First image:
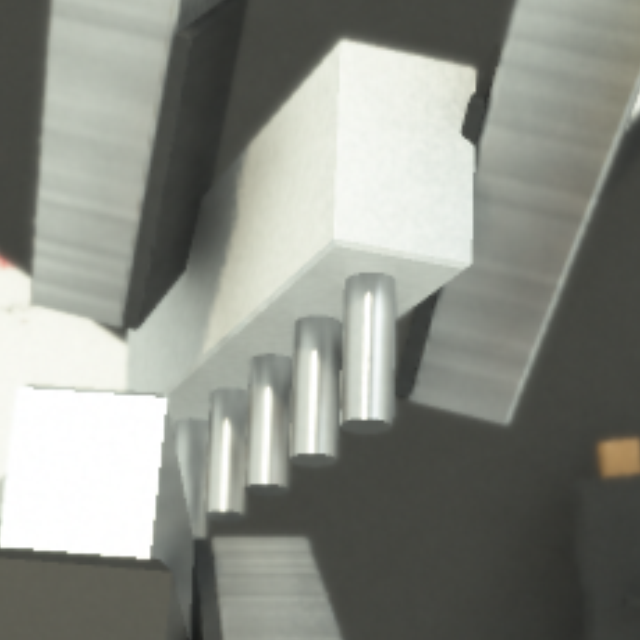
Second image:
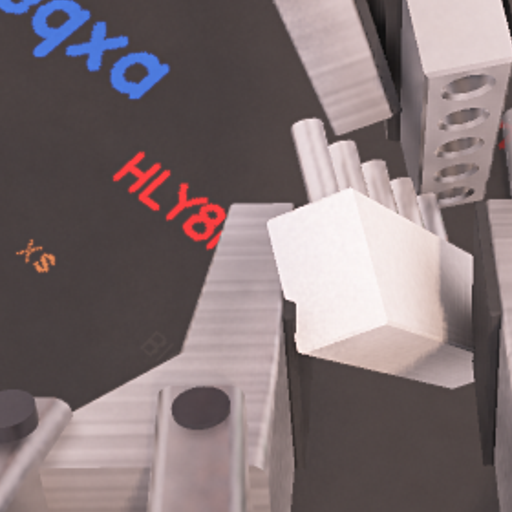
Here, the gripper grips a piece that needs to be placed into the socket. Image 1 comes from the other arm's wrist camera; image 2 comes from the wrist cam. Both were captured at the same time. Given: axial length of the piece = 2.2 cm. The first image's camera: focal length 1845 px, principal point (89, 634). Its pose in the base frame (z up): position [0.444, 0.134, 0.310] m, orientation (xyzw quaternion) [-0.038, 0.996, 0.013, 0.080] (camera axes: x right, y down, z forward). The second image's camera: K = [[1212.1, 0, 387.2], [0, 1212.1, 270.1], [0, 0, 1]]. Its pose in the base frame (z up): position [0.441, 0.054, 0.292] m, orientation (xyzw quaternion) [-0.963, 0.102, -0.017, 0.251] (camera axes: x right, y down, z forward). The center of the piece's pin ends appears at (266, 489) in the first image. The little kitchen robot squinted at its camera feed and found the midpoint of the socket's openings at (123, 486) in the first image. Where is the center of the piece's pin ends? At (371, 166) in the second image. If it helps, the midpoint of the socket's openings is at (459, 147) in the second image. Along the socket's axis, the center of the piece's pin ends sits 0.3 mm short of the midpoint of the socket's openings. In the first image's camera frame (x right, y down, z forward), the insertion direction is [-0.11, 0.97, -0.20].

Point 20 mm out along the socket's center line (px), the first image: (152, 219)
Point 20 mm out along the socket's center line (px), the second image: (500, 321)
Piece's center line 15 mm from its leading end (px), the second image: (406, 294)
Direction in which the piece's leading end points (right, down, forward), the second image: [-0.25, -0.93, 0.27]
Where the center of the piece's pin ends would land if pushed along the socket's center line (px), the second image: (370, 163)
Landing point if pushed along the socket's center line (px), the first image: (266, 494)
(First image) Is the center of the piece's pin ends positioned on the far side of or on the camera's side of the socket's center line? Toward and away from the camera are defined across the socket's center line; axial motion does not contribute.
Camera's side
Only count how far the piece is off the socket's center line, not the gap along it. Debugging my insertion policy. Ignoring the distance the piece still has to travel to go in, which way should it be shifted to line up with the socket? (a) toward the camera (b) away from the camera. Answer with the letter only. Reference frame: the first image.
b
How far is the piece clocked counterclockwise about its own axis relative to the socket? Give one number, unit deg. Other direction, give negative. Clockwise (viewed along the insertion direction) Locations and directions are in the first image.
23
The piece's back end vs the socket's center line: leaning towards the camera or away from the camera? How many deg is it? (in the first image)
1 degree towards
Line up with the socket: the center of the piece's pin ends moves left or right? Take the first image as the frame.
Left
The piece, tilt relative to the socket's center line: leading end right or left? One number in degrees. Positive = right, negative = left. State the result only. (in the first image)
3
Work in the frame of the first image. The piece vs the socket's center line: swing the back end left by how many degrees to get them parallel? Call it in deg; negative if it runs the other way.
-3
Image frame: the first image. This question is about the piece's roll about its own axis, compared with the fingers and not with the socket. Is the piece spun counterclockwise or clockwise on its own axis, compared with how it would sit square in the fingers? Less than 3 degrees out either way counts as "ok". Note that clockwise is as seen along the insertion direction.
Counterclockwise
